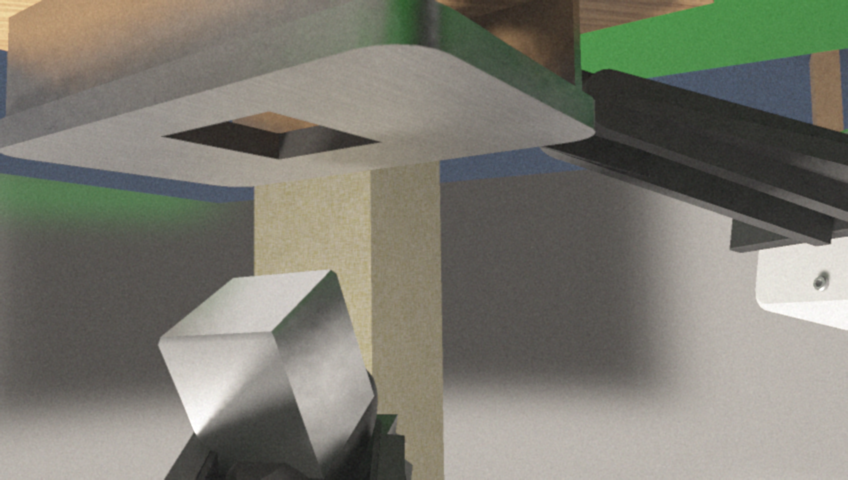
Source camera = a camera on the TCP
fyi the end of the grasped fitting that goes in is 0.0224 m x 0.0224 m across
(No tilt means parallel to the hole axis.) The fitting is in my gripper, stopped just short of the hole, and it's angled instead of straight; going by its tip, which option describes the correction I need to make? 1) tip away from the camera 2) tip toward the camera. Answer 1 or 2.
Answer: 1
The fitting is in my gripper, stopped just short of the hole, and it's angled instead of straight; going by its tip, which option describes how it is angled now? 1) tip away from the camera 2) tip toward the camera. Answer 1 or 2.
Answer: 2
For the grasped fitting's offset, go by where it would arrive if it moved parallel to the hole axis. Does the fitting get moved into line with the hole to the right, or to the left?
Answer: right
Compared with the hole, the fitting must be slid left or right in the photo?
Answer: Right
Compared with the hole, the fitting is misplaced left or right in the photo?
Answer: Left
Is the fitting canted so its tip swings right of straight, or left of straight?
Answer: Left
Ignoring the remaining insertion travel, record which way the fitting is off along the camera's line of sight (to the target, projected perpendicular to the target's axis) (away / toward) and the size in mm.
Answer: Away, 5.8 mm
